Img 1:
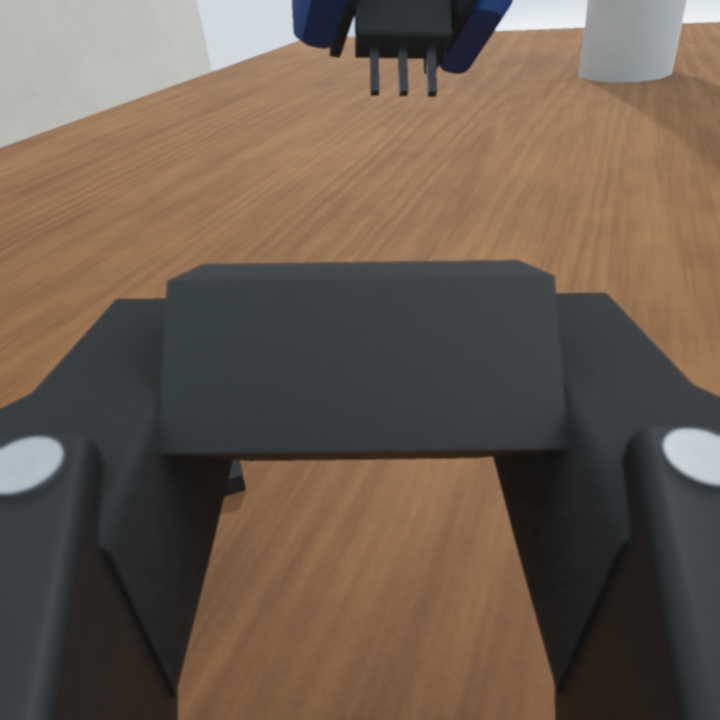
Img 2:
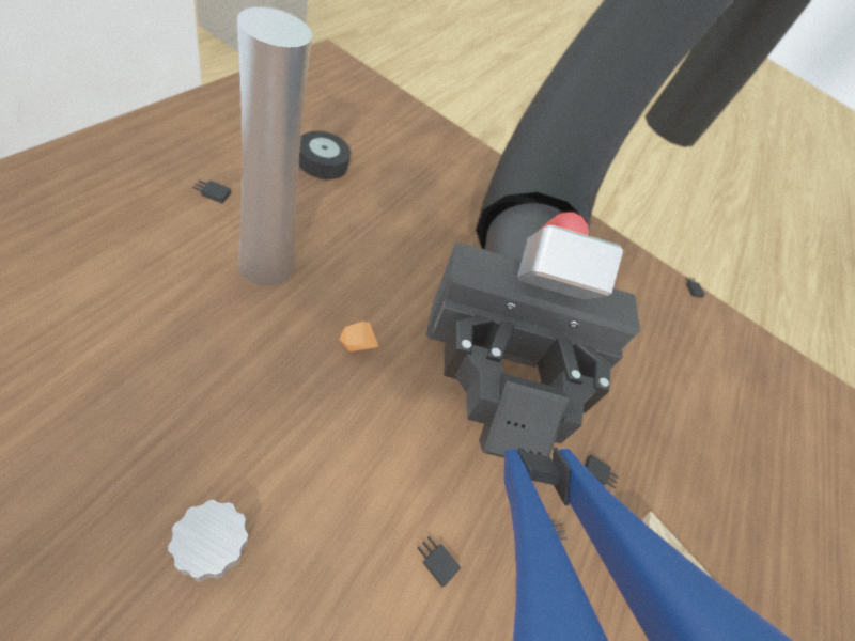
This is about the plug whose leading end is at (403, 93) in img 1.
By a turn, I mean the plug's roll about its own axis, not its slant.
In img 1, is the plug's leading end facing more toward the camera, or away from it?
toward
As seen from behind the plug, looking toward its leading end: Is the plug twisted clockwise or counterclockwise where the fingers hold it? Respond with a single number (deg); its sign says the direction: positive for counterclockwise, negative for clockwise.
-13
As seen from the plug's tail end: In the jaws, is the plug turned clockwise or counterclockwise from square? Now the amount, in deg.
clockwise, 13°
